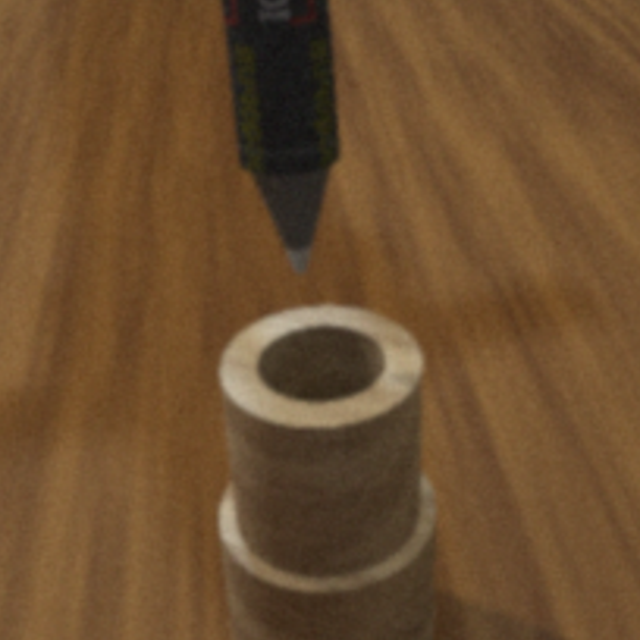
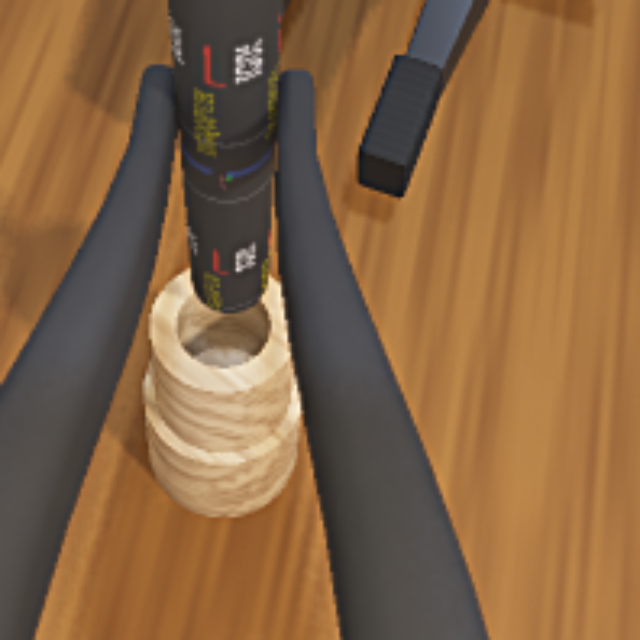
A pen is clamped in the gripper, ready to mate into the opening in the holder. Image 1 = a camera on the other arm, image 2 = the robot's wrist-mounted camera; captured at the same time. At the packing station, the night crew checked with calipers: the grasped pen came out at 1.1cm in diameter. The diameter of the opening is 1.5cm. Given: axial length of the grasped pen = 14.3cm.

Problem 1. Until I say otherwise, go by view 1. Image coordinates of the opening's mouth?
(321, 362)
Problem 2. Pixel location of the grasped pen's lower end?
(300, 272)
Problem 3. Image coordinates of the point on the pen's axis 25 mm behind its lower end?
(280, 51)
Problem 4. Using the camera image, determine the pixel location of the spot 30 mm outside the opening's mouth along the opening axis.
(310, 124)
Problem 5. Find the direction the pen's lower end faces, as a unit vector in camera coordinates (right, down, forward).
[0.05, 0.93, 0.36]
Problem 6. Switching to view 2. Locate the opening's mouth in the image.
(223, 325)
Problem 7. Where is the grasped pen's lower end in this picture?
(230, 308)
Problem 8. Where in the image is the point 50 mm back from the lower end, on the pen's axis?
(228, 164)
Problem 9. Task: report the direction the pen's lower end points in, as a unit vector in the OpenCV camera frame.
[-0.02, 0.45, 0.89]
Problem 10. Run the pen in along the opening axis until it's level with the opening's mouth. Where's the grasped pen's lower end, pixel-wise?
(230, 342)
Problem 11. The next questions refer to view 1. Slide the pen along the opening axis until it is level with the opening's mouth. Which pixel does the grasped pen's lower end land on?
(305, 349)
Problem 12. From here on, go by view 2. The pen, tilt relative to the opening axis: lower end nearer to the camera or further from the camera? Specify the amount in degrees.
further, 9°
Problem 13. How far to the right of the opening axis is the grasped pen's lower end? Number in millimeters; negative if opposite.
1.0
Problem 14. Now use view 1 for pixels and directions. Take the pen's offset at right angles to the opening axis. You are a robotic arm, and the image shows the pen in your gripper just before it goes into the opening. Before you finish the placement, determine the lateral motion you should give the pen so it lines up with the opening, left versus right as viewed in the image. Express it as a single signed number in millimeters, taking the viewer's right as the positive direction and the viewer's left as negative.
+1.8 mm
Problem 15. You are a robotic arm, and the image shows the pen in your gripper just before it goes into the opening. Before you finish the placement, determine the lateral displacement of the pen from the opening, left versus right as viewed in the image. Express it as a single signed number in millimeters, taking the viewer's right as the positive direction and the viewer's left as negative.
-1.8 mm
